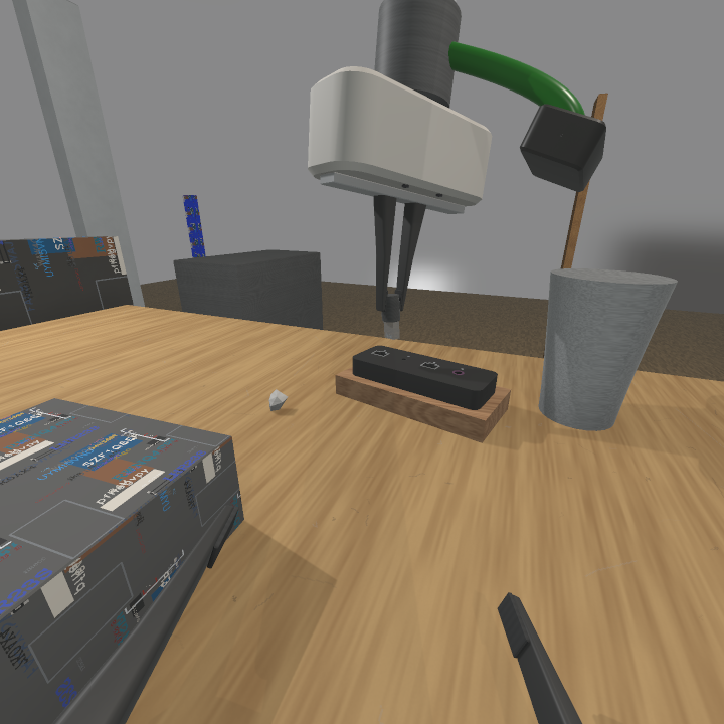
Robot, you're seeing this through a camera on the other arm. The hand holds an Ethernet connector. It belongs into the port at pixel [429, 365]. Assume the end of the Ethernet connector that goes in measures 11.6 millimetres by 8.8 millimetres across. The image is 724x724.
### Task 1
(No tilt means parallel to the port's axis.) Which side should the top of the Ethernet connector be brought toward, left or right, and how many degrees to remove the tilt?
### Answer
Right, 5°
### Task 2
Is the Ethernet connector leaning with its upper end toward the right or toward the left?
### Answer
Its upper end is leaning toward the left.
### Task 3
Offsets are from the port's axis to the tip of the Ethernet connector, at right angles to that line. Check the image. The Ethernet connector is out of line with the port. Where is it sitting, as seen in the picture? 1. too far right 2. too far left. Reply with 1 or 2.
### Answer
2
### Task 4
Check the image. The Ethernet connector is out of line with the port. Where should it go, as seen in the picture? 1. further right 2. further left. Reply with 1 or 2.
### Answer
1
